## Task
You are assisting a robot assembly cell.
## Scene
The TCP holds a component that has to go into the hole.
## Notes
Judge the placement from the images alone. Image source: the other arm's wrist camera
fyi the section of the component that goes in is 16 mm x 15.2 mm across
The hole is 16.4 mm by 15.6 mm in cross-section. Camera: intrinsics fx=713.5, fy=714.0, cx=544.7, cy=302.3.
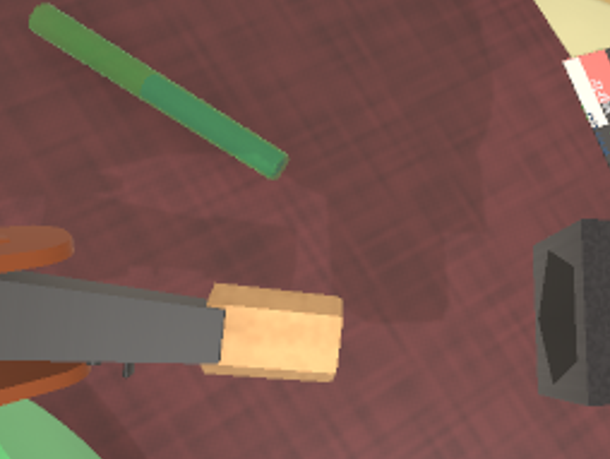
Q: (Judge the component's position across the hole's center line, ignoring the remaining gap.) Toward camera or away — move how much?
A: 55.6 mm toward the camera.
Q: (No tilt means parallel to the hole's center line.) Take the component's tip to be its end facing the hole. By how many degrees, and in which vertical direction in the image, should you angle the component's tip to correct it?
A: 7° up
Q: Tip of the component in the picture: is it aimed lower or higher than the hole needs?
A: lower
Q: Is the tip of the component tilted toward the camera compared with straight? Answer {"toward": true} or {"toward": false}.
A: {"toward": false}
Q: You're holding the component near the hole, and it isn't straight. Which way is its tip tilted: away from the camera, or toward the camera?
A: away
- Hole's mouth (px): [557, 316]
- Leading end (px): [337, 341]
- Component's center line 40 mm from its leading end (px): [84, 318]
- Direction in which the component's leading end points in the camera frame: [0.94, 0.11, 0.33]
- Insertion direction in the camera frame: [0.96, -0.02, 0.27]
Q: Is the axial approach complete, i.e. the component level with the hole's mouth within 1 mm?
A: No
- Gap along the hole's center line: 25.4 mm
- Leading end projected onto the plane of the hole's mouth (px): [475, 336]
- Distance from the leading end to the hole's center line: 55.6 mm
